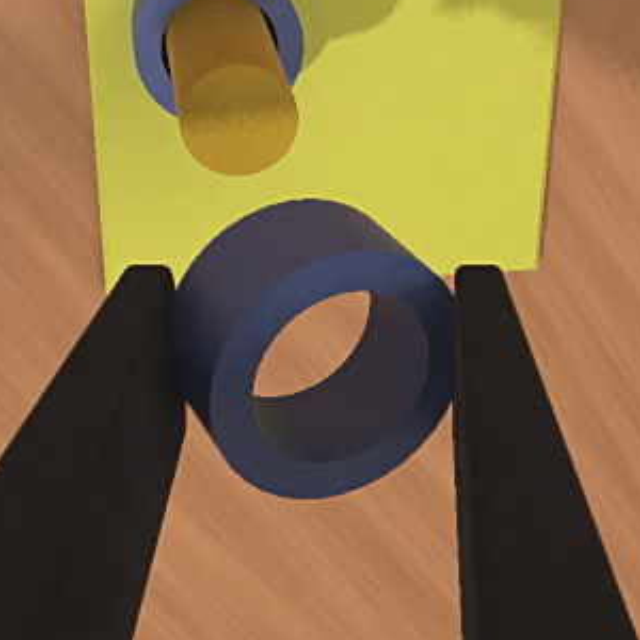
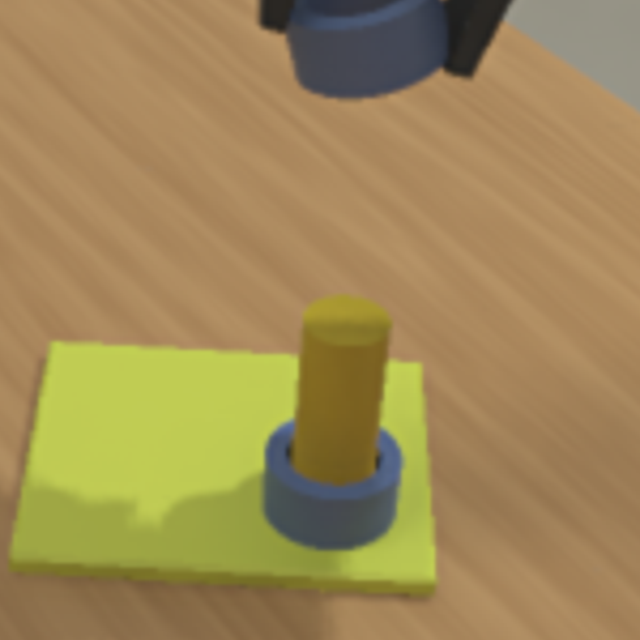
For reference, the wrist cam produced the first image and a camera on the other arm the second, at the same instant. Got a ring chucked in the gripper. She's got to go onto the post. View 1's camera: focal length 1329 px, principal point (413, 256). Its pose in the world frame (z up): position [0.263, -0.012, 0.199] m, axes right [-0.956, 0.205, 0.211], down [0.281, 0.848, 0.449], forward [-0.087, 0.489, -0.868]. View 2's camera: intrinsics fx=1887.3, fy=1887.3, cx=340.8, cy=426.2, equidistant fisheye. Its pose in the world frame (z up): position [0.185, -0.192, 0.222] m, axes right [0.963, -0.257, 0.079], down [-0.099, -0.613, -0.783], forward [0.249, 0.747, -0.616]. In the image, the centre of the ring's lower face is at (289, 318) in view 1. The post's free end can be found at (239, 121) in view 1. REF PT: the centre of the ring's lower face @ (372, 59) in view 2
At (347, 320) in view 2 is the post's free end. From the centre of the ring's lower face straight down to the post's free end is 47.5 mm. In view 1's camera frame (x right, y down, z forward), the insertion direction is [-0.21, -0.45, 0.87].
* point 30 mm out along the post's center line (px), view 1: (267, 226)
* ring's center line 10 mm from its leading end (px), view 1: (334, 368)
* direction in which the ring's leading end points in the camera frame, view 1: [-0.46, -0.40, 0.79]
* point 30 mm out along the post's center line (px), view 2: (362, 162)
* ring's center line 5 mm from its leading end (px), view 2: (366, 31)
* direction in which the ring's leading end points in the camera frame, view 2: [0.19, 0.76, 0.62]
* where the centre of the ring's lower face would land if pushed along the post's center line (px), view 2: (347, 316)
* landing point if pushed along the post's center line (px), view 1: (239, 129)
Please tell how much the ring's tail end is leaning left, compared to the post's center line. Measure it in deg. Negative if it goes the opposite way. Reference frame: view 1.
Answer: -15
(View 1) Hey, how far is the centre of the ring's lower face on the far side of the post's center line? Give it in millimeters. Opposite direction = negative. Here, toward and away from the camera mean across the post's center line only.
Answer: 1
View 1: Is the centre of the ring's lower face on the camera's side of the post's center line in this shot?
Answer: no
